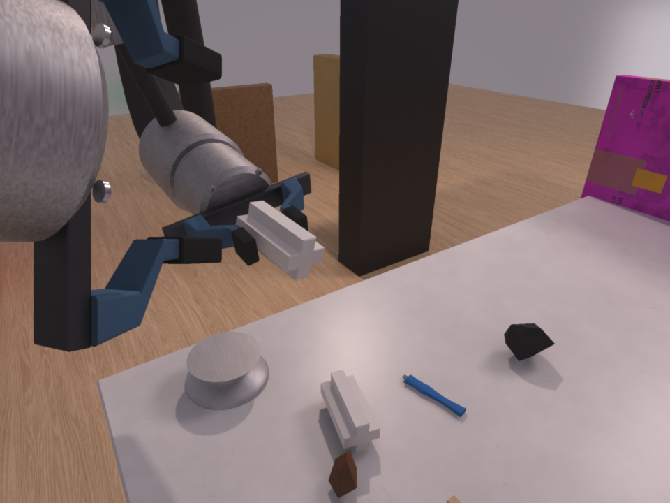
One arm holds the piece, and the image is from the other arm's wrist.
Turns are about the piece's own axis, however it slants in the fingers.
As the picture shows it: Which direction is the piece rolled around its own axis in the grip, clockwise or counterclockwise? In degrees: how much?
Clockwise, 18.1 degrees
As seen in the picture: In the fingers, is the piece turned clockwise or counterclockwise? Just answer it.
Clockwise
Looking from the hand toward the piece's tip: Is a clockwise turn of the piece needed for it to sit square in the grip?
Yes
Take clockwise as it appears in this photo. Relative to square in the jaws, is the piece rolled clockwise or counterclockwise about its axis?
Clockwise
